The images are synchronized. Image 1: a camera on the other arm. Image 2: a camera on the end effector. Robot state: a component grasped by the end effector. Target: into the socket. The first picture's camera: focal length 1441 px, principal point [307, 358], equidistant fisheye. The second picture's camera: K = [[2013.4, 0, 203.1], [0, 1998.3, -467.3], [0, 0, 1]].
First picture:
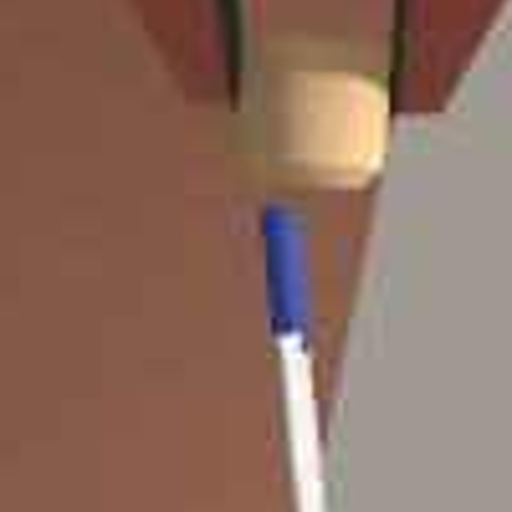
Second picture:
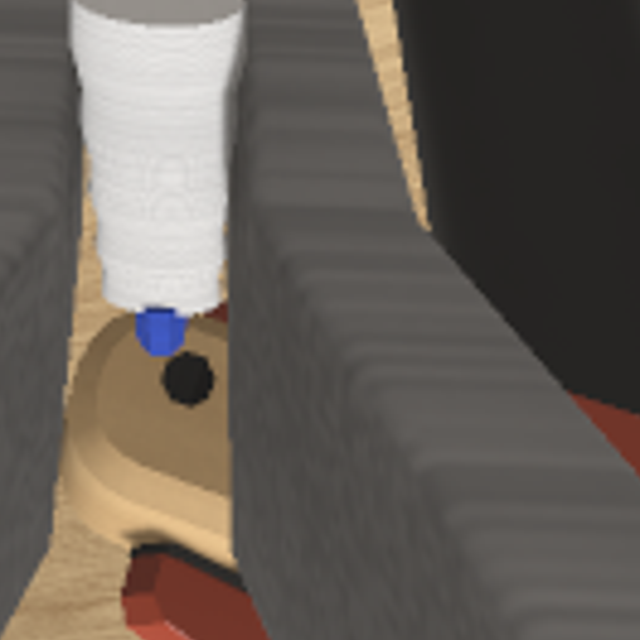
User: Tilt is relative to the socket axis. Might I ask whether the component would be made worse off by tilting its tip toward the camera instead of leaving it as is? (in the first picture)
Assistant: Yes

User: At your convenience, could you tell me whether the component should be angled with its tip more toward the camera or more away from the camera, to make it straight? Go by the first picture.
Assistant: Away

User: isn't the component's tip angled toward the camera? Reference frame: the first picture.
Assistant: yes

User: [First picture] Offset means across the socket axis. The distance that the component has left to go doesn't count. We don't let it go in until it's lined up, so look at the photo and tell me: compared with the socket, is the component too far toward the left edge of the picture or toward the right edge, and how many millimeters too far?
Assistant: Toward the left edge, 1.6 mm

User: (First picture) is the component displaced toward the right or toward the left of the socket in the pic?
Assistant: toward the left

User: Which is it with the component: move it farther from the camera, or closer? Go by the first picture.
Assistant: Move it closer to the camera, 3.5 mm.

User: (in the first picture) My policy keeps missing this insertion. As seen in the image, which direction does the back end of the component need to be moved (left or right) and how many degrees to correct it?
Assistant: Left, 9.2 degrees

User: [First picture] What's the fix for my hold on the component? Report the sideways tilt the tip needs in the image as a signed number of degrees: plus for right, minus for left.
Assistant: 9.2°
